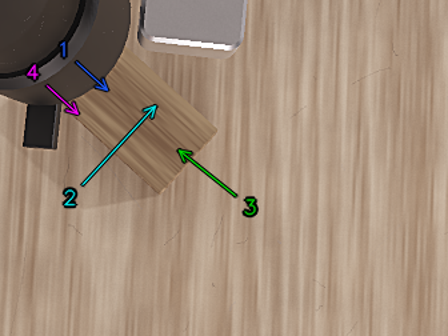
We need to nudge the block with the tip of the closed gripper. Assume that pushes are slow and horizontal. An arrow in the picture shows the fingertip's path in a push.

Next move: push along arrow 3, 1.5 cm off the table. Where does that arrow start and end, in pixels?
From (235, 195) to (179, 150)

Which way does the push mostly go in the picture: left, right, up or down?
left

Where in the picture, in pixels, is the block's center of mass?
(141, 120)

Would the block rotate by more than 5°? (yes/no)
no
